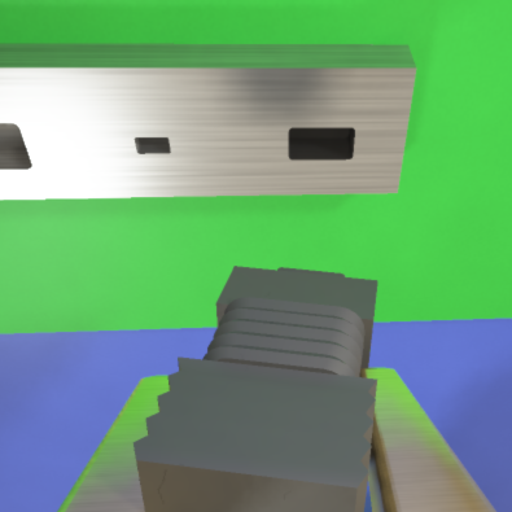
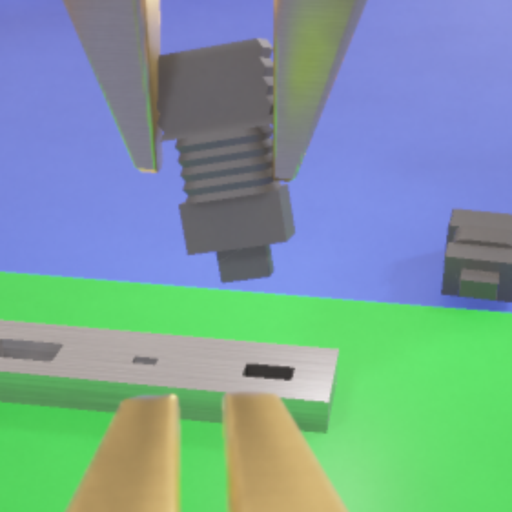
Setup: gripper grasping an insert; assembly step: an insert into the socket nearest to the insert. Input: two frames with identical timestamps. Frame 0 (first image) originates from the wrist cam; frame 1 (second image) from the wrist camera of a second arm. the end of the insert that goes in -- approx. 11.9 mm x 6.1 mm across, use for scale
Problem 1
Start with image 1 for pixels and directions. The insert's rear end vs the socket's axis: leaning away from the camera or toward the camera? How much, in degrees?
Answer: toward, 15 degrees

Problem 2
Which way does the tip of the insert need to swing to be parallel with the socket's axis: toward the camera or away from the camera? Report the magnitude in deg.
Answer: toward, 15 degrees
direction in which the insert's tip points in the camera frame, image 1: [0.13, -0.58, 0.80]
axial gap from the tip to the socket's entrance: 30.1 mm
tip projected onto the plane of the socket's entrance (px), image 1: (301, 183)
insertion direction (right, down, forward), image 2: [-0.02, 0.87, 0.50]
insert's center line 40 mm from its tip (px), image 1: (267, 440)

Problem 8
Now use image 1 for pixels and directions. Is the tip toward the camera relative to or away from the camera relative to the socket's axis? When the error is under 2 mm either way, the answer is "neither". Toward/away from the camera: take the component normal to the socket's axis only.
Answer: away

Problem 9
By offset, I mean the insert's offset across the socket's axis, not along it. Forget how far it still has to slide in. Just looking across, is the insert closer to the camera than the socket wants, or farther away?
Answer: farther away
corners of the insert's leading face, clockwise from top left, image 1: (279, 266), (344, 273), (342, 302), (279, 295)
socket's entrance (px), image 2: (268, 371)
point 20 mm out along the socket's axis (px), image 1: (330, 207)
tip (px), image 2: (248, 277)
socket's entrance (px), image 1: (321, 144)
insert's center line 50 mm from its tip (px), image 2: (211, 57)
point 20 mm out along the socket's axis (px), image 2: (269, 301)
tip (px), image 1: (311, 284)
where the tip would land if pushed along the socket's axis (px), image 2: (247, 388)

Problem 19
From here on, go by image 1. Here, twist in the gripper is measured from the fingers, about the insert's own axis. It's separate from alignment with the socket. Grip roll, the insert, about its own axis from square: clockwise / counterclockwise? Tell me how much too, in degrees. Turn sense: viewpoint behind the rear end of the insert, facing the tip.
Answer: clockwise, 1 degree

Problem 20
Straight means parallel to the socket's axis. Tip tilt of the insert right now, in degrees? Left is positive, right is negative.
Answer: -10°

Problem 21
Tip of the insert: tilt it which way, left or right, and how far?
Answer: 10° to the left

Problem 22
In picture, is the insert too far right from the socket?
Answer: No

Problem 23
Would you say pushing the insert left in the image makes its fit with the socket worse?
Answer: Yes
